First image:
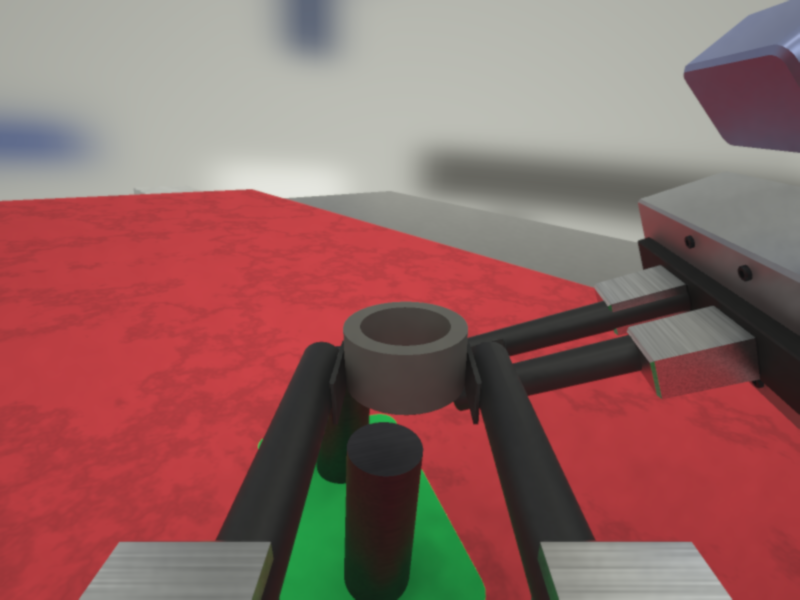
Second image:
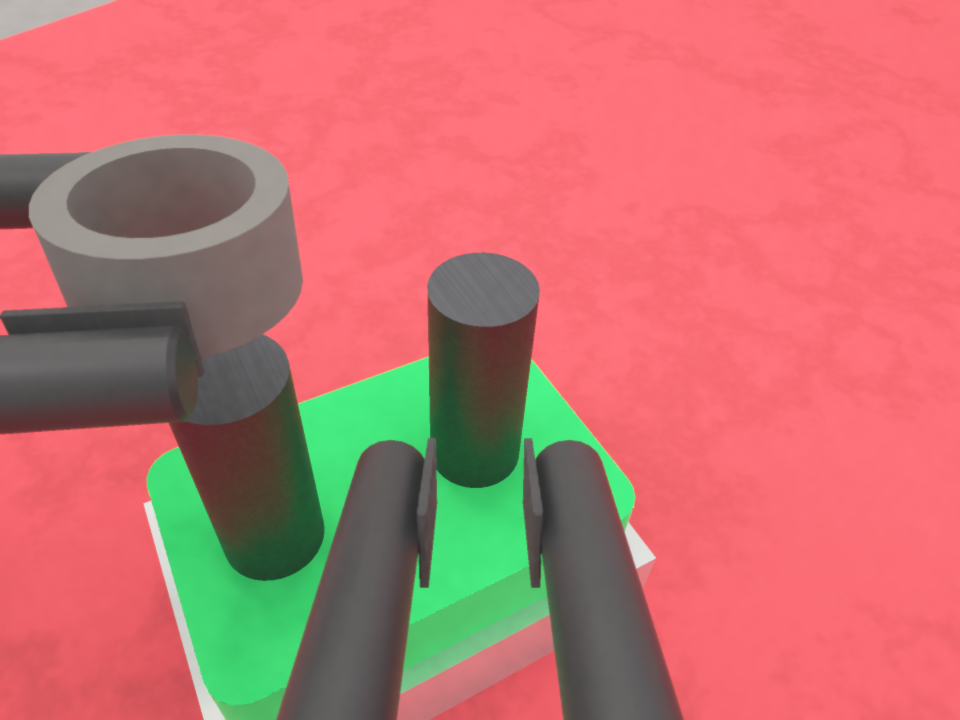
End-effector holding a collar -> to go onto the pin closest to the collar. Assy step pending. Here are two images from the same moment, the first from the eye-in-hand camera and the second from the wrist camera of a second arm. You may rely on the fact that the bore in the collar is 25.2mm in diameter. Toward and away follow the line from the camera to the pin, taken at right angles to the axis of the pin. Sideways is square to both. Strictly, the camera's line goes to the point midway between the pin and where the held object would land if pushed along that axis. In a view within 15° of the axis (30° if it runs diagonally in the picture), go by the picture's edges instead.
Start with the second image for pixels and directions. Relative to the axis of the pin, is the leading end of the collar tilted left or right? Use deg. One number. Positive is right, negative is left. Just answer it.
-2

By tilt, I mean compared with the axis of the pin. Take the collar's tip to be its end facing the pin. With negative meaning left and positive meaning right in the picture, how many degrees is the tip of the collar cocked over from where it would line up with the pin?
-2°

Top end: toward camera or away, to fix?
toward

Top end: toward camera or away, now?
away

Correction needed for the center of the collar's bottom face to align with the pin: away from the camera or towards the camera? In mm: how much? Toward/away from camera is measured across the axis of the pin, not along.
5 mm away

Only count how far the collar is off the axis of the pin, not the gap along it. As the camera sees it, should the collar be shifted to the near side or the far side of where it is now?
the far side
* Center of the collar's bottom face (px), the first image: (405, 379)
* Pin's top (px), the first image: (385, 446)
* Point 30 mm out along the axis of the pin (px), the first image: (390, 363)
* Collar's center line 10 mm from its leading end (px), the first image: (405, 348)
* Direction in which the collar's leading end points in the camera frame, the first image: [0.00, 0.93, 0.36]
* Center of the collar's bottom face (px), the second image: (191, 289)
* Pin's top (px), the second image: (223, 374)
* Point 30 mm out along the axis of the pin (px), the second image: (182, 244)
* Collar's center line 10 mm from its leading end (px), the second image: (176, 235)
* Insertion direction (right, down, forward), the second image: [-0.04, 0.69, 0.73]
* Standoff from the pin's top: 25 mm
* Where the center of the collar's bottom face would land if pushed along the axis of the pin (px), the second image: (224, 392)
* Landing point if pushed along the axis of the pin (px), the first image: (399, 446)

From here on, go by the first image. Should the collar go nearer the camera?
Yes

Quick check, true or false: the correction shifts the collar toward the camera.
True

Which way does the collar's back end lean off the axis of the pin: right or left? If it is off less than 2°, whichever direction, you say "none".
Left
